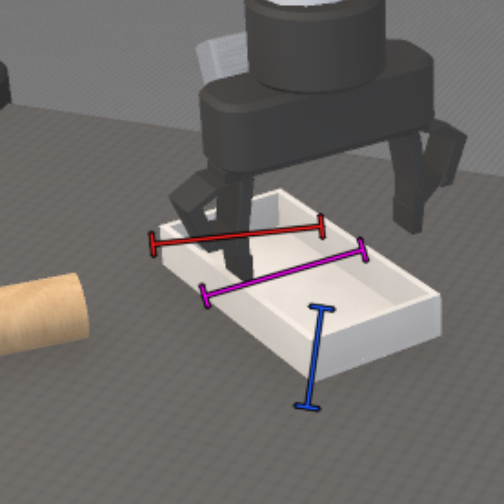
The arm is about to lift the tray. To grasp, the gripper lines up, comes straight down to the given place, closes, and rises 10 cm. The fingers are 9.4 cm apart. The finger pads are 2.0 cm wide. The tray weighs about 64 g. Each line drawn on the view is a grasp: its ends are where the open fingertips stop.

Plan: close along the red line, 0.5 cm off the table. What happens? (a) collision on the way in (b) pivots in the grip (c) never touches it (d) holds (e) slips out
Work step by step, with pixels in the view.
Open fingertips: (152, 244) and (321, 226)
Way in: clear.
The fingers overlap it by 1.8 cm from their tips.
They meet a corner or a slope.
That's too steep for friction to hold.
Answer: e
